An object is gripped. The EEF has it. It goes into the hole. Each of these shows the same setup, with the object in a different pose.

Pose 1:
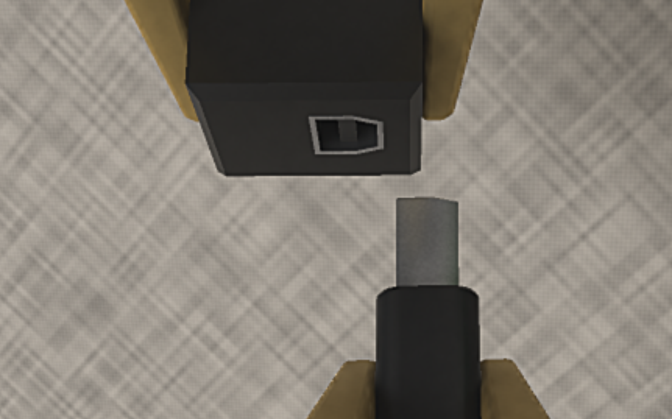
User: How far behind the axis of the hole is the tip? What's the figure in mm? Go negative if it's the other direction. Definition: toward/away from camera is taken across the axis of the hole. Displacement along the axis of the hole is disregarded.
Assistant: -0.7
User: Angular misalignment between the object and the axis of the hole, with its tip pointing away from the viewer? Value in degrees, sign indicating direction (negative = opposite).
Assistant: 0
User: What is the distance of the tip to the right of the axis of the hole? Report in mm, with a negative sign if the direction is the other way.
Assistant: 9.9
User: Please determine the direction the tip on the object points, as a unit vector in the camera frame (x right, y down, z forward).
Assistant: [0.01, -0.96, 0.27]

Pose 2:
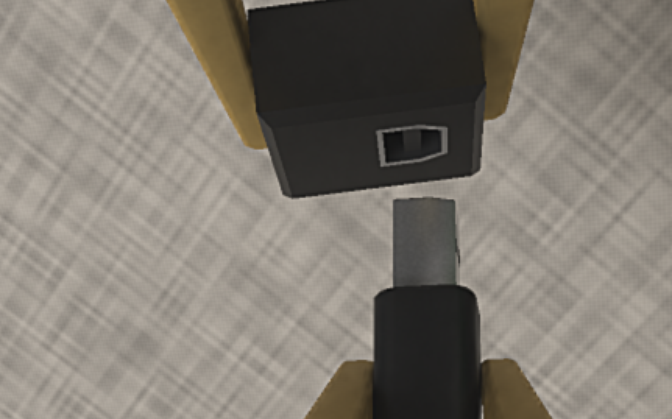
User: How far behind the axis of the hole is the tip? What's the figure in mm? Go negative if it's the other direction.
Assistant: -4.0
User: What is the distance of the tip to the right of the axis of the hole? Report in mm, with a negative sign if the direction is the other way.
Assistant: 0.7
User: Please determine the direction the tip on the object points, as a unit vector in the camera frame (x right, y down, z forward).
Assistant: [0.01, -0.96, 0.27]

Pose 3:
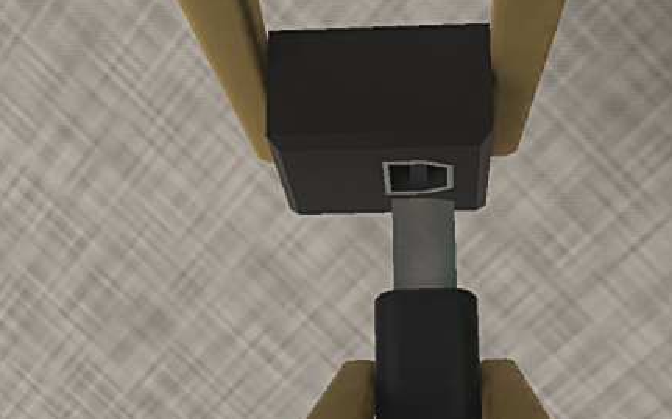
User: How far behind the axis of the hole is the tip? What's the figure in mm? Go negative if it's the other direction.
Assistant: -8.3
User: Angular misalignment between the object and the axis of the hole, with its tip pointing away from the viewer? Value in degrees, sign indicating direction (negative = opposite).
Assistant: -1
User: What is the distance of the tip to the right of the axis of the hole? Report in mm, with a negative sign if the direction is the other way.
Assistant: 0.6
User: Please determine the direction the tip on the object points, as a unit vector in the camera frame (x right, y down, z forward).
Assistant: [-0.01, -0.97, 0.23]

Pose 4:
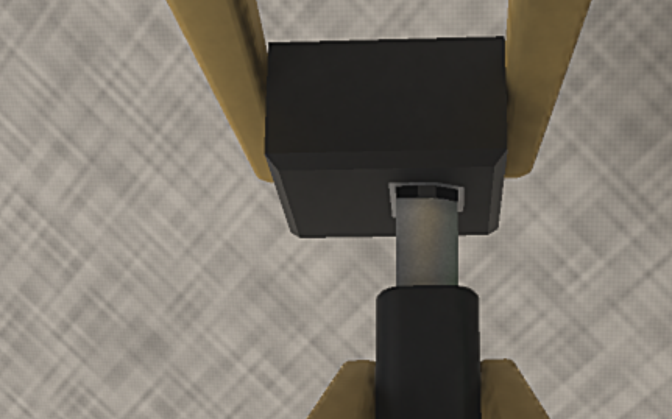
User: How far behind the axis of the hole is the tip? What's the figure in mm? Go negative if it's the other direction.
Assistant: 0.0
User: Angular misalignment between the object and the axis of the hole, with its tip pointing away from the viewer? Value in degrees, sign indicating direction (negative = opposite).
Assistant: 0
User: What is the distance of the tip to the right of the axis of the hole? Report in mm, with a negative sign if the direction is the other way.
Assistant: 0.0
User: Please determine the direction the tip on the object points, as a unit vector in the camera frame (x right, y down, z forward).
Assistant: [0.01, -0.96, 0.27]

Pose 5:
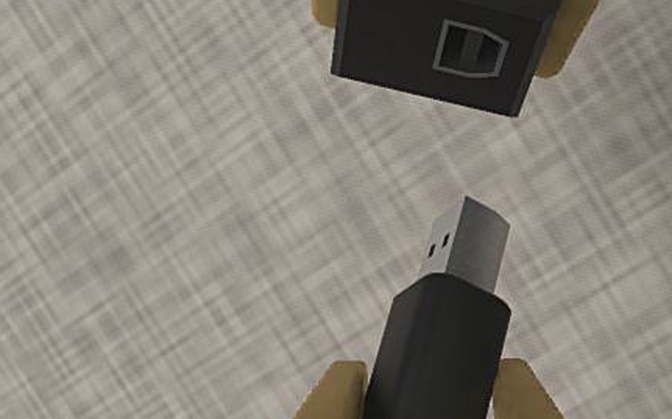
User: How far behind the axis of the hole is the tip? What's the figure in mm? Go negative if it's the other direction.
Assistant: 0.4
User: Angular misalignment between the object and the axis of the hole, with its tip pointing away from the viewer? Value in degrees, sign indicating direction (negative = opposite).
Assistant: -2
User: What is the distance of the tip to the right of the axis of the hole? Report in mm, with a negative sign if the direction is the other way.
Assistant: 4.6
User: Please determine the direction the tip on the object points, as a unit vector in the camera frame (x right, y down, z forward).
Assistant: [0.25, -0.89, 0.37]
